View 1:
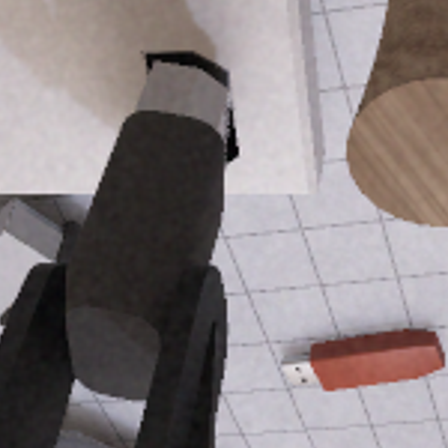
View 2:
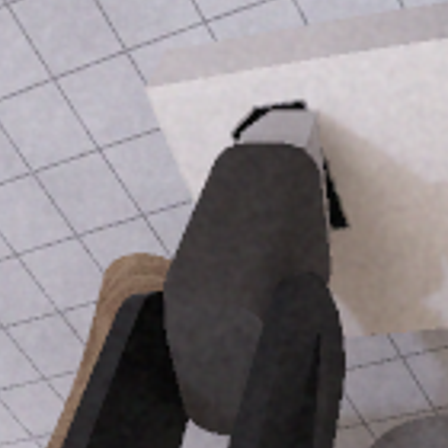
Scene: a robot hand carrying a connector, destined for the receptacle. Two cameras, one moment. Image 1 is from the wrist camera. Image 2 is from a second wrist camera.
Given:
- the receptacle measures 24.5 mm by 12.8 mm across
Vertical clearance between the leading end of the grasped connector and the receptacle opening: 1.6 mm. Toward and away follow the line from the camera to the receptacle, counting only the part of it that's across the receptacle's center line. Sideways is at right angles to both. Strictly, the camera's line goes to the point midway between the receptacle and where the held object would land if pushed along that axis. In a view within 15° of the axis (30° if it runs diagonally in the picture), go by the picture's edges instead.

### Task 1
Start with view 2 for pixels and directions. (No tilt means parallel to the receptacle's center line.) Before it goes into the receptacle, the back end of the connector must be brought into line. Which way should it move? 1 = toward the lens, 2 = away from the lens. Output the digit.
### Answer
2
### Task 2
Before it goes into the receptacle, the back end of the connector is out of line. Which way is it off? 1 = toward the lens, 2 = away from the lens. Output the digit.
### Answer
1
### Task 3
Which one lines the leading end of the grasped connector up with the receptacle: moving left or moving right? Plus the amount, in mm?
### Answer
Left, 0.2 mm
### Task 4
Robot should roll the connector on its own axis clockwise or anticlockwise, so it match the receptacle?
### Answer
anticlockwise
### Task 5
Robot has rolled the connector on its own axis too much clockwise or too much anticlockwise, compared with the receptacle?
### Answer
clockwise
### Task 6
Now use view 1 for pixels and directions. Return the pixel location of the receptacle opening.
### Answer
(194, 115)
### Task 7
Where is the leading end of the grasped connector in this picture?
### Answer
(191, 121)
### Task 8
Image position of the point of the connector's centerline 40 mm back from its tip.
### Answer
(126, 320)
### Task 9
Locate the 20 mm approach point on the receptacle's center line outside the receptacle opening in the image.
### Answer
(169, 198)
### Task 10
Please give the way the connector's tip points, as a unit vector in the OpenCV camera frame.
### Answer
[0.06, -0.75, 0.66]
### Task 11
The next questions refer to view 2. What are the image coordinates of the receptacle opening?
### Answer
(287, 171)
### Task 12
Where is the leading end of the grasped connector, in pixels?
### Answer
(287, 177)
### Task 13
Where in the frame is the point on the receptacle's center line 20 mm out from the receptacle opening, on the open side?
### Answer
(259, 255)
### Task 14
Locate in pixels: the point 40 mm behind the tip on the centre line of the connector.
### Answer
(234, 341)
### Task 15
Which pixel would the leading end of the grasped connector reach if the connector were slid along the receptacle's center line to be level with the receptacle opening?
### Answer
(289, 171)
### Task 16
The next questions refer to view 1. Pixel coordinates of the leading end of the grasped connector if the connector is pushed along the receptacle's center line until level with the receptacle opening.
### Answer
(193, 115)
